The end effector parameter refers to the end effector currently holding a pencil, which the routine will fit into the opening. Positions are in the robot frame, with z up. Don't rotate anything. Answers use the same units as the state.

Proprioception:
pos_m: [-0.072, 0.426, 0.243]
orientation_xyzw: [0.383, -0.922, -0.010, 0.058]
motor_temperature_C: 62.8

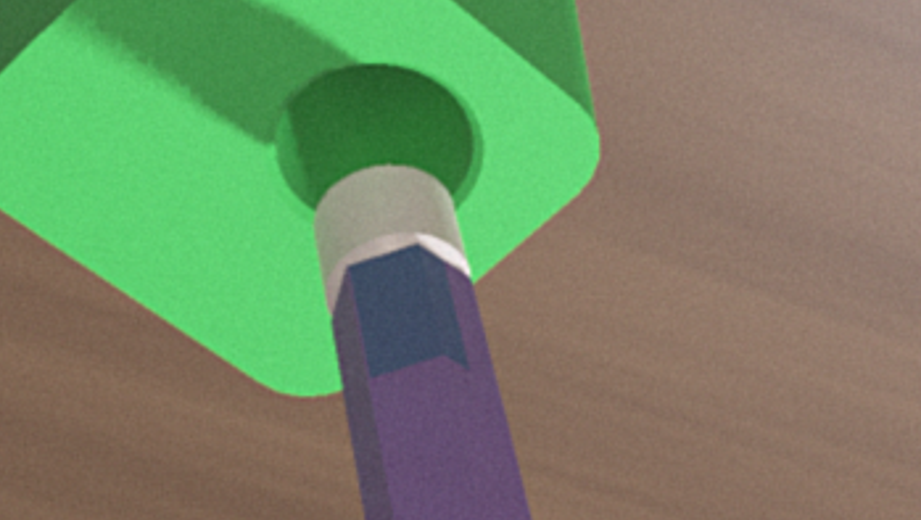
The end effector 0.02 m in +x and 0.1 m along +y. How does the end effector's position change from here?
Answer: [0.020, 0.100, 0.000]
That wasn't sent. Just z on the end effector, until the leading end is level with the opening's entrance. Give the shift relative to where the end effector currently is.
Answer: [0.000, 0.000, -0.009]
